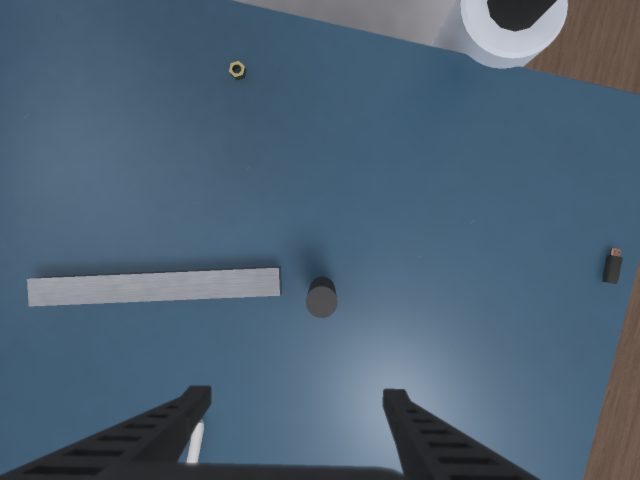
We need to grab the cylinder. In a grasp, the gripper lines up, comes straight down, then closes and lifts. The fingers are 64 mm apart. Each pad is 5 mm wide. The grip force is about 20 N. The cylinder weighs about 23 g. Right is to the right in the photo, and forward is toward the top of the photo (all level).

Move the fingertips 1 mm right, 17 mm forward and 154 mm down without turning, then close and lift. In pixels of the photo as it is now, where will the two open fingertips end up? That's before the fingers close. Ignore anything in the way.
(276, 286) and (351, 287)

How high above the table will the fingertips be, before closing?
23 mm

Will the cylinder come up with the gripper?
Yes
